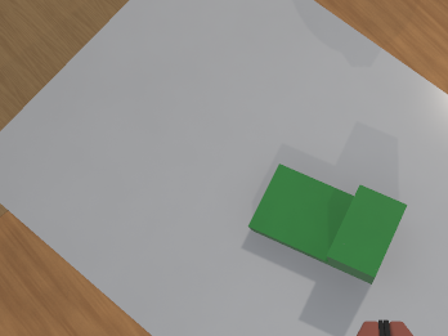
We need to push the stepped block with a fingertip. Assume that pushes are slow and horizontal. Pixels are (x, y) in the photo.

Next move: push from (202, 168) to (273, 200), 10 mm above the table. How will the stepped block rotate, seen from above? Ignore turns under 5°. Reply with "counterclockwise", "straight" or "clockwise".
straight
